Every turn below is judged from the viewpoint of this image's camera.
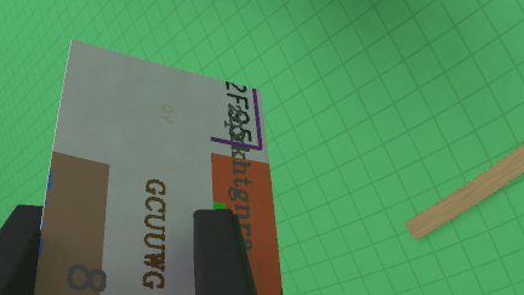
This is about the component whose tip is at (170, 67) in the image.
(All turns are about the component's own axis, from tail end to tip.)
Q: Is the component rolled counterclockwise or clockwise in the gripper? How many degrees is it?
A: clockwise, 24 degrees

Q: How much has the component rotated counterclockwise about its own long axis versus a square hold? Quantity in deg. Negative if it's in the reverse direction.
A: -24

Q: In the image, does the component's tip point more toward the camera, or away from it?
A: away
